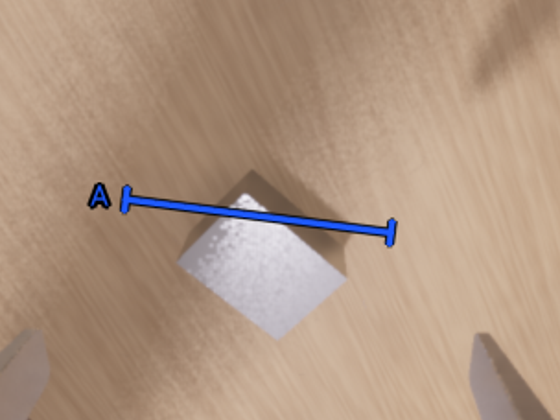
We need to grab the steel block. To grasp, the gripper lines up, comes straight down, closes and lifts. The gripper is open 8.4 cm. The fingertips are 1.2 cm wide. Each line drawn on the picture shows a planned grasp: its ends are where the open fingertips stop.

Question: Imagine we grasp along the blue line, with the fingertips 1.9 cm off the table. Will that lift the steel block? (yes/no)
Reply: no
